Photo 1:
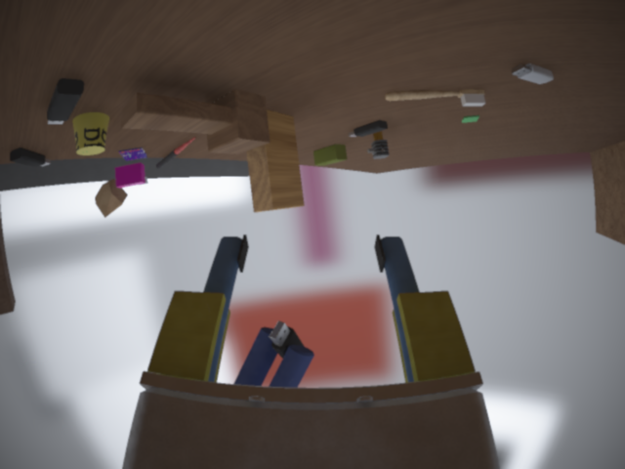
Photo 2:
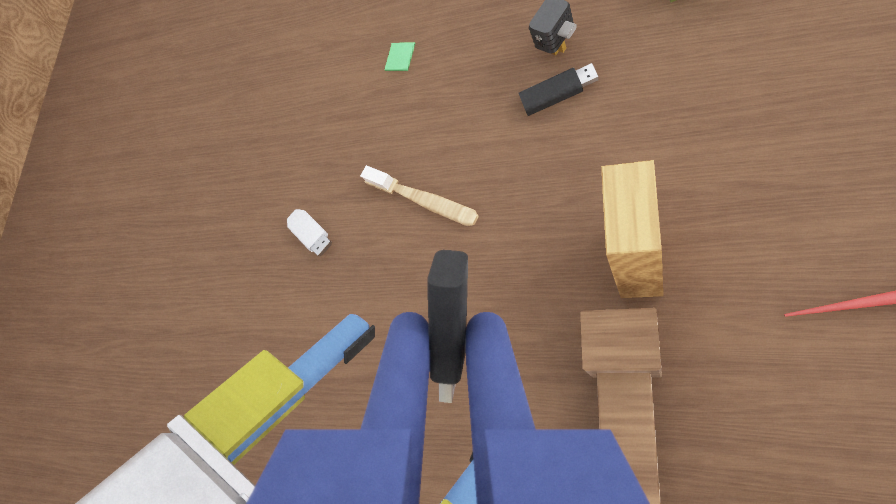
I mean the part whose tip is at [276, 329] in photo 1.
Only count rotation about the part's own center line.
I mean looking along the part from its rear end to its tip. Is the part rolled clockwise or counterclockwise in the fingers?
clockwise
